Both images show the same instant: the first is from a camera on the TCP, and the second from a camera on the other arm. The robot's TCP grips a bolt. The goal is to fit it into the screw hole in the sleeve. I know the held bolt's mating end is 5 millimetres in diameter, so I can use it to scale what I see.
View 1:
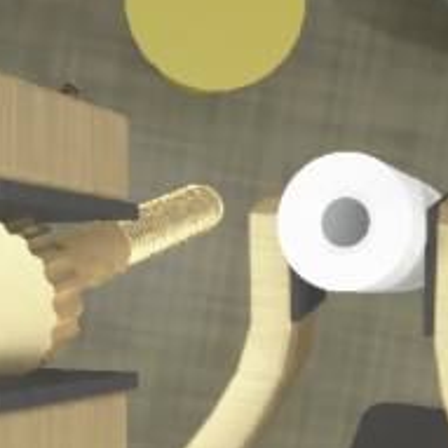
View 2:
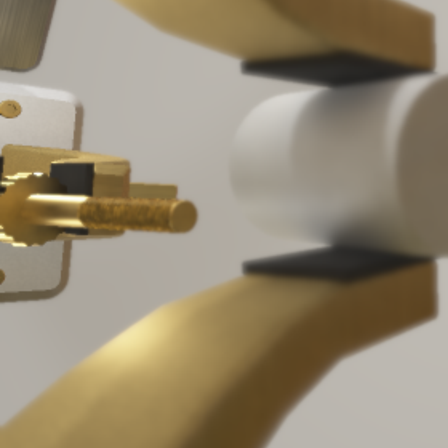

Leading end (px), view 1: (202, 207)
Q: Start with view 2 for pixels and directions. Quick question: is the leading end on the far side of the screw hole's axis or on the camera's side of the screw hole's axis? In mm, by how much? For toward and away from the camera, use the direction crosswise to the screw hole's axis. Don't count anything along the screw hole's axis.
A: 0 mm
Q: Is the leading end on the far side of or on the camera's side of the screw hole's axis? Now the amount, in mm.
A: 0 mm
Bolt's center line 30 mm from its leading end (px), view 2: (49, 210)
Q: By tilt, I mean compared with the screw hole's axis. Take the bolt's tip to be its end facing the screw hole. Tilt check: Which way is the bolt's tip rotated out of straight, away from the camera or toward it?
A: The tip is rotated 15.2° away from the camera.
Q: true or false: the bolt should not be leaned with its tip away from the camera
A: true
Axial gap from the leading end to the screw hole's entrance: 27 mm
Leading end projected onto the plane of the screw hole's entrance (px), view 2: (292, 225)
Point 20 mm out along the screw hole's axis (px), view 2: (213, 168)
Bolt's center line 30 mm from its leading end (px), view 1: (38, 278)
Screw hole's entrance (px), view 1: (342, 221)
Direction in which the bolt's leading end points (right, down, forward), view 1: [0.42, -0.24, 0.87]
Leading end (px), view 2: (184, 216)
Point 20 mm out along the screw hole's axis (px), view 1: (287, 208)
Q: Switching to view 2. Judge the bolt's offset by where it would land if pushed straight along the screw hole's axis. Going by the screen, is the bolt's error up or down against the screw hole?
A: The error is down on the screen.
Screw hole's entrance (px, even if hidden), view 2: (298, 167)
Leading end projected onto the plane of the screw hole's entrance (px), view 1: (290, 224)
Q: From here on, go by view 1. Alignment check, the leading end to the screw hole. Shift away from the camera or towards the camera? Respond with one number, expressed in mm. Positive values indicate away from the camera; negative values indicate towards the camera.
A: -7
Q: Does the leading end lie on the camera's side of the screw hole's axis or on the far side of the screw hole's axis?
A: Far side
